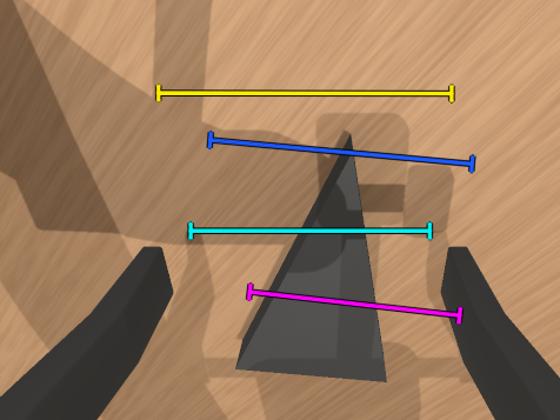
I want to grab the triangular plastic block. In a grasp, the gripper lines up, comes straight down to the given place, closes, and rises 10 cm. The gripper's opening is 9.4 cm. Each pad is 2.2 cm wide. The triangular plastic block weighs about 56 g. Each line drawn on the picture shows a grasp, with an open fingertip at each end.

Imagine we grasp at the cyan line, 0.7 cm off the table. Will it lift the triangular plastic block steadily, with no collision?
Yes
